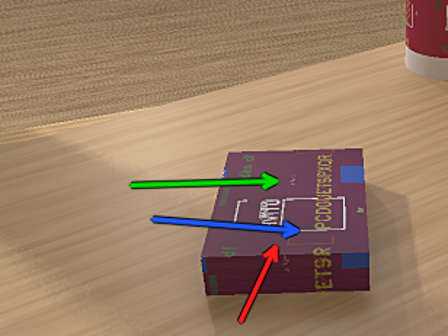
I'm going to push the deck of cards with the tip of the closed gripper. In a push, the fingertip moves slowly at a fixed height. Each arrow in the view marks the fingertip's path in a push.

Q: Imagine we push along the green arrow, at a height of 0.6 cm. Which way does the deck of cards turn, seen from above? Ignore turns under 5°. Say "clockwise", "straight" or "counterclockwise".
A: clockwise
